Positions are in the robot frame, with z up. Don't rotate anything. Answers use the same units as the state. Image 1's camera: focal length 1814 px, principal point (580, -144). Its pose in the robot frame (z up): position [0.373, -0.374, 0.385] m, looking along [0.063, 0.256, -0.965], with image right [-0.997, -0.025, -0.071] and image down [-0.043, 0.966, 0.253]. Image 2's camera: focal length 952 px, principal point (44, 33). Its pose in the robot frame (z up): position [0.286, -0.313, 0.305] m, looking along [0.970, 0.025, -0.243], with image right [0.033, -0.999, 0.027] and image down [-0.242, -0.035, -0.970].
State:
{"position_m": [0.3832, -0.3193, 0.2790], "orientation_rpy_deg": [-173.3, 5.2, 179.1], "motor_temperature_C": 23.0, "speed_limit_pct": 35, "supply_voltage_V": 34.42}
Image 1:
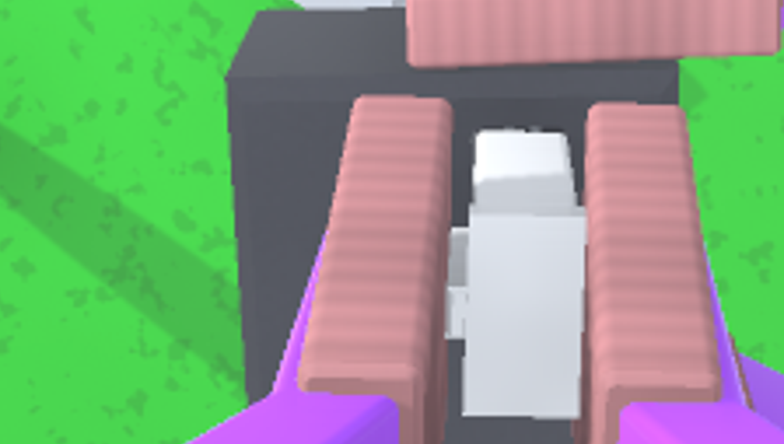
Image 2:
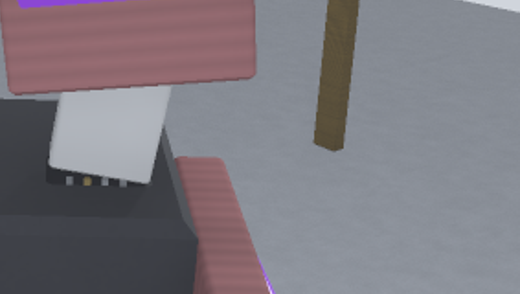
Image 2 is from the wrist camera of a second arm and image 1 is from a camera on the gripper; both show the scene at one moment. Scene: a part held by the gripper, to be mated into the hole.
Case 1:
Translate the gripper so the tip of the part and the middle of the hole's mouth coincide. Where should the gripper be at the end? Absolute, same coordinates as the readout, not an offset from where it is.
[0.3832, -0.3192, 0.2781]
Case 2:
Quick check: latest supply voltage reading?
34.42 V
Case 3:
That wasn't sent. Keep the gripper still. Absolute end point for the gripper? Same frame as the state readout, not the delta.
[0.3832, -0.3193, 0.2790]
